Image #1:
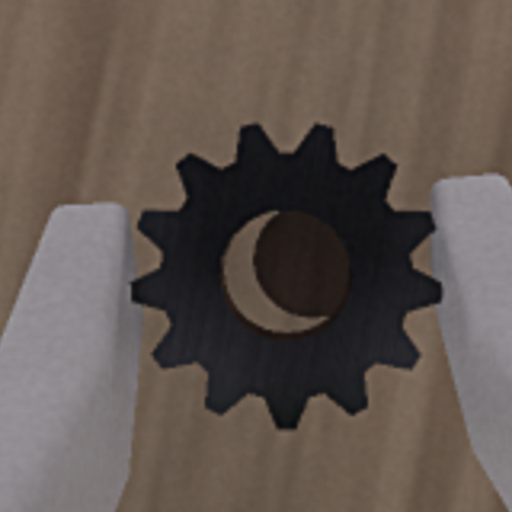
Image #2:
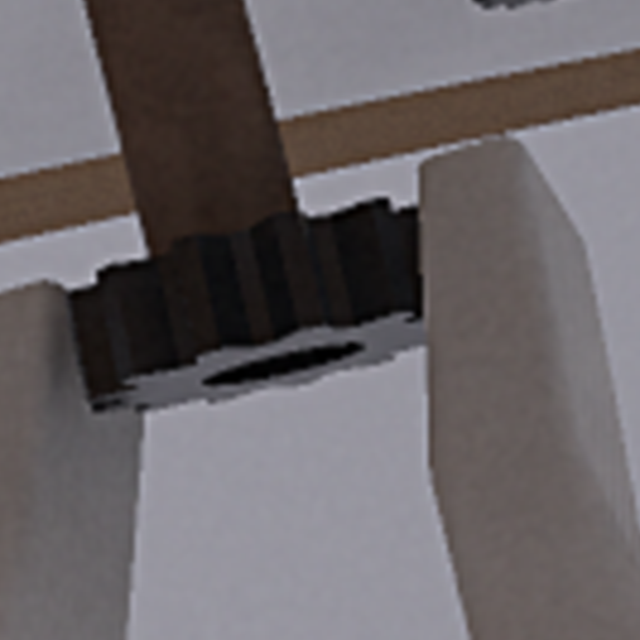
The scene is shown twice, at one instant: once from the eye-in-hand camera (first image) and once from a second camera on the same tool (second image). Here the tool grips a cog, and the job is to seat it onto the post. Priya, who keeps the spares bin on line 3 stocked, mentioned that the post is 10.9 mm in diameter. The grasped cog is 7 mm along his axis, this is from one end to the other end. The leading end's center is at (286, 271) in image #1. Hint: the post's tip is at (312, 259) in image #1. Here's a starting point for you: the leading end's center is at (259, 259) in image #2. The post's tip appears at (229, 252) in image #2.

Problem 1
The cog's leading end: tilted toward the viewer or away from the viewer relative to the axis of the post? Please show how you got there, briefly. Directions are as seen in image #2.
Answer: If it were straight, the cog would be seen about 83° from end-on
It's seen about 79° from end-on
Its rear end leans 83 - 79 = 4° toward the viewer, so its leading end points away from the viewer
=> away
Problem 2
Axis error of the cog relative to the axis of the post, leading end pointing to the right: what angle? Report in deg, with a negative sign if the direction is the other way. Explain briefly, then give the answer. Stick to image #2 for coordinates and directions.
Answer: Leading end at (259, 259)
10 mm back along its center line: (292, 404)
If it were straight, that would be at (295, 404)
The difference has a component of 2.8 px to the left
At about 15.06 px/mm, that's 2.8 / 15.06 = 0.2 mm
Its rear end leans asin(0.2 / 10) = 1° that way, so its leading end points to the right
=> 1
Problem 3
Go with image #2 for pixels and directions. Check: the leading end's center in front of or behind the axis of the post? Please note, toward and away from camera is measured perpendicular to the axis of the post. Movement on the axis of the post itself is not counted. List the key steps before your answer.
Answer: Leading end at (259, 259), post at (229, 252)
Gap along the axis ≈ 1.2 mm
Pushed straight on, it lands at (255, 242)
Its miss has a component of 3.3 px toward the viewer
Scale that way ≈ 1.82 px/mm
Offset = 3.3 / 1.82 = 1.8 mm
=> in front
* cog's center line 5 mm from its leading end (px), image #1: (286, 274)
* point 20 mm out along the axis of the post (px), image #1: (318, 253)
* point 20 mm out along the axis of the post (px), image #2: (299, 540)
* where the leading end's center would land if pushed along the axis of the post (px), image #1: (286, 271)
